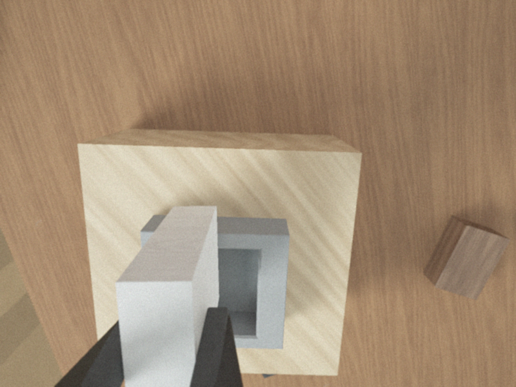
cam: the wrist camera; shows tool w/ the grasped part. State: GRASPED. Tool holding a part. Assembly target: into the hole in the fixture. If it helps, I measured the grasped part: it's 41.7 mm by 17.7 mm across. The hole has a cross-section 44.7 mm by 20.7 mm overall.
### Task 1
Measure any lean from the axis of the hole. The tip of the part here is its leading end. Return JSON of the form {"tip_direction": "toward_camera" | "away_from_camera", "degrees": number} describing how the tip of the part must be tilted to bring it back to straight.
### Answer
{"tip_direction": "toward_camera", "degrees": 3}
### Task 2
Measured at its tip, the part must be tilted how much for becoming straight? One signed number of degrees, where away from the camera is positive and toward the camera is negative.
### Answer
-3°
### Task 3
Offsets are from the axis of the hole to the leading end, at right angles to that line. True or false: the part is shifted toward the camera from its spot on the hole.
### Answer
True
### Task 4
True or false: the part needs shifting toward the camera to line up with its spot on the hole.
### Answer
False
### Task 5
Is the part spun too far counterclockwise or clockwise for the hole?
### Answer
Counterclockwise
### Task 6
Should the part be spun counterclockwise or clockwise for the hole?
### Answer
Clockwise
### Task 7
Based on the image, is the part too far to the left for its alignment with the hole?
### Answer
Yes
